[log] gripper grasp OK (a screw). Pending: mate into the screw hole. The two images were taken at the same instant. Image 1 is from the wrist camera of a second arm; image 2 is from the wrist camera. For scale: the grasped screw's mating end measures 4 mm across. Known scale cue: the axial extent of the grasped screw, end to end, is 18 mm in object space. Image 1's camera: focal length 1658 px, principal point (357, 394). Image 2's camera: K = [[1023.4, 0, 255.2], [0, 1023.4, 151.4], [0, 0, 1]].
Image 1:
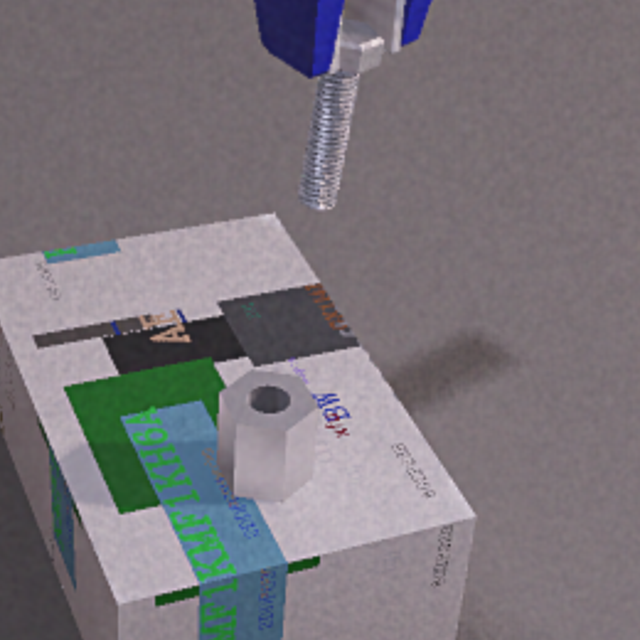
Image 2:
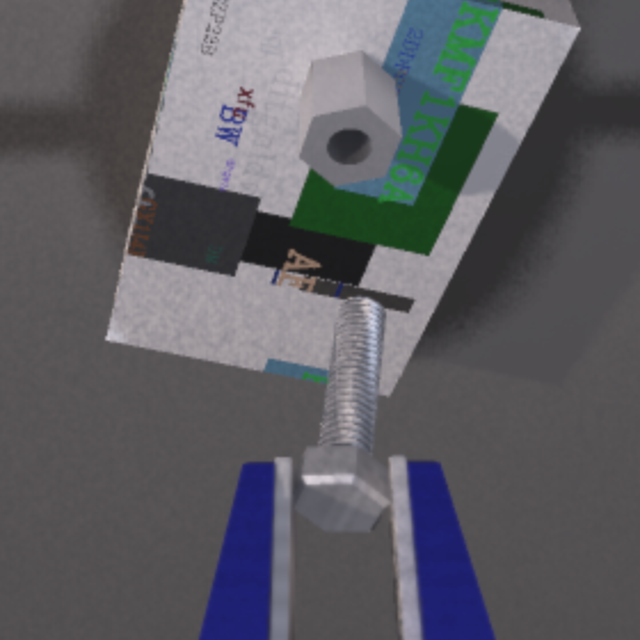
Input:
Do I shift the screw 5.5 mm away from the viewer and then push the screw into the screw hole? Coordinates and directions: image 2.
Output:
Not yet. Swing the screw's rear end 7° to the right, pivoting on its tip. Then make that move, and push it straight in.
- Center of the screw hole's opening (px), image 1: (268, 399)
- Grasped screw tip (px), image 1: (316, 201)
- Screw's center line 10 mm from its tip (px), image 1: (332, 109)
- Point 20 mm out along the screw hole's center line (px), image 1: (277, 253)
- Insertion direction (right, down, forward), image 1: [-0.08, 0.77, 0.63]
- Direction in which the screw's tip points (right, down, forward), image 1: [-0.17, 0.81, 0.56]
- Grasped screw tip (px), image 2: (361, 312)
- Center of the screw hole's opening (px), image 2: (349, 147)
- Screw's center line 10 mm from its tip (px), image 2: (349, 410)
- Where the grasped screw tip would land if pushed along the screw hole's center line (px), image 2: (350, 104)
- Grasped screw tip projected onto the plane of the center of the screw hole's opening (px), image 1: (299, 426)
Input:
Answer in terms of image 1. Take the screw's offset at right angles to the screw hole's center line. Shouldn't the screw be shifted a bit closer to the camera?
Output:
No
